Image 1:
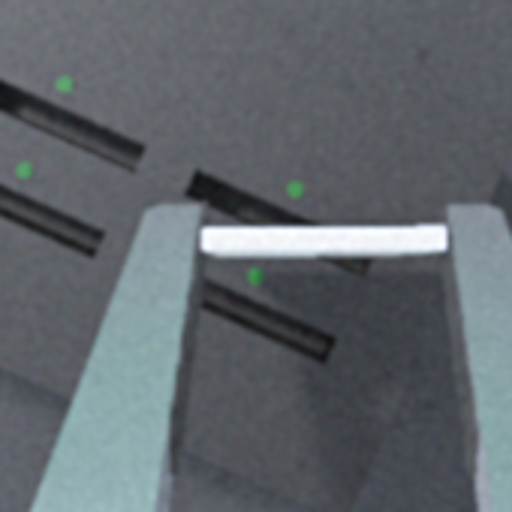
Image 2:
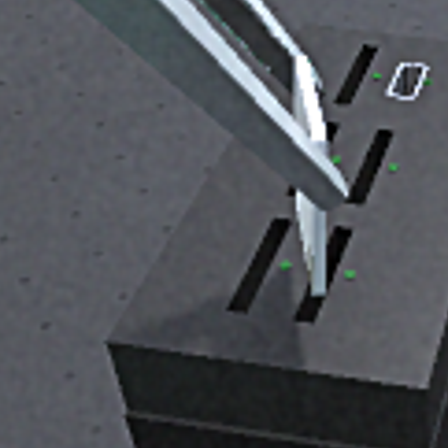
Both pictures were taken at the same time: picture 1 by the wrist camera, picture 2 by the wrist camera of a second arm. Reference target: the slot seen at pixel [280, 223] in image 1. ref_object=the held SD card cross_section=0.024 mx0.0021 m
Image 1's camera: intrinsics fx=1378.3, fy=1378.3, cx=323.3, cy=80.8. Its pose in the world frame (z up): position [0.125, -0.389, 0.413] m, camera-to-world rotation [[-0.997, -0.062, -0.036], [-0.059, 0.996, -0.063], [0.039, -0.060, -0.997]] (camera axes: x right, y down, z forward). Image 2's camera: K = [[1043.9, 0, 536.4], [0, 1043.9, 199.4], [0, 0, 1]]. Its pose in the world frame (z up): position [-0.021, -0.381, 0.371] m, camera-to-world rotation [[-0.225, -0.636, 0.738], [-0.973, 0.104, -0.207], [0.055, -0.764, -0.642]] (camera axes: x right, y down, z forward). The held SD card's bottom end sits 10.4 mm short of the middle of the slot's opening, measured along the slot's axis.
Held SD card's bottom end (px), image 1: (316, 246)
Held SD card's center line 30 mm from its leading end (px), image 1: (324, 239)
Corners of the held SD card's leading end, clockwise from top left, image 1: (218, 238), (414, 237), (415, 254), (218, 255)
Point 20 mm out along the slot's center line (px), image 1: (281, 230)
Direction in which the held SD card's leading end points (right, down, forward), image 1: [-0.03, 0.14, 0.99]
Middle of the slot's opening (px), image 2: (324, 272)
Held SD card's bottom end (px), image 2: (310, 248)
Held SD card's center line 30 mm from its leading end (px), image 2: (309, 106)
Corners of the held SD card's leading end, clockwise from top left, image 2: (296, 206), (307, 205), (325, 295), (312, 296)
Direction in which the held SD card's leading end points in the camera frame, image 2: [-0.13, 0.78, 0.61]
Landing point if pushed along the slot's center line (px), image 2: (314, 290)
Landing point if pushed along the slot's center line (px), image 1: (314, 241)
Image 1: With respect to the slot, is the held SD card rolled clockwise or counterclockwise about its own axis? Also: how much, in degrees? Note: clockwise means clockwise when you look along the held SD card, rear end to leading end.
Counterclockwise, 25°
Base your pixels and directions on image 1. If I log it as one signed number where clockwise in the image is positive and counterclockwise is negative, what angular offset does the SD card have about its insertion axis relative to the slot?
-25°
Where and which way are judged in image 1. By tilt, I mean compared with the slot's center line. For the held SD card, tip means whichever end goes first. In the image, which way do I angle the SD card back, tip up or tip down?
Tip up
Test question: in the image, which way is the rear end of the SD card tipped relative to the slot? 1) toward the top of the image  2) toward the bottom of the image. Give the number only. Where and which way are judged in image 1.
1
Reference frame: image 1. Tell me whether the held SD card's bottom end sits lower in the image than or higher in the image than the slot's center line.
Lower
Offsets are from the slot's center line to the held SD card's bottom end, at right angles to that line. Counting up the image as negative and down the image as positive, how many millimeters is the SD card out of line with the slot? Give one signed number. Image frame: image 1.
+2.4 mm
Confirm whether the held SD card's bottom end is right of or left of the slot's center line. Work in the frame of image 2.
Left
